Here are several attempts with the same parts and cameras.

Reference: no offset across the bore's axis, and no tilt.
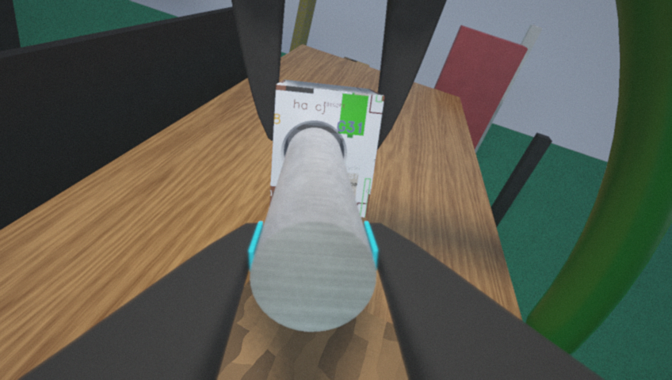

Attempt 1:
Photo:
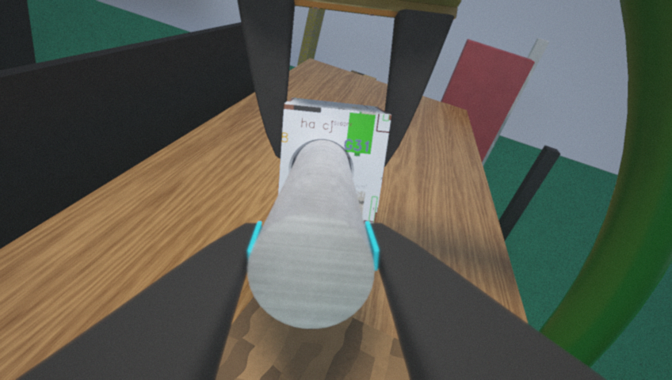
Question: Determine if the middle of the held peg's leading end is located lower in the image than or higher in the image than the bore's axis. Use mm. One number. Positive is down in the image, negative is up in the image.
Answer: -3
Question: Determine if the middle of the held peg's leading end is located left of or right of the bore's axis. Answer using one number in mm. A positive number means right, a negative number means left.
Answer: 1
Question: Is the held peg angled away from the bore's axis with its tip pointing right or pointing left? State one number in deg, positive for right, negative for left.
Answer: 1

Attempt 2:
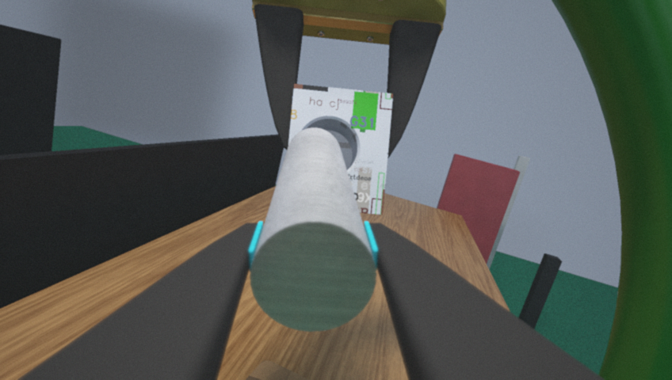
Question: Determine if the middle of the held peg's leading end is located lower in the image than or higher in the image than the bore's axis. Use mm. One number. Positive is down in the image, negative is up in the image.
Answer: 5
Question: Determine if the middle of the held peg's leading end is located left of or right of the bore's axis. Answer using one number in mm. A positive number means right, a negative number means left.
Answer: -7
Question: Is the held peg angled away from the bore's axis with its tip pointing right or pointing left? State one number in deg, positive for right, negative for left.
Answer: -1
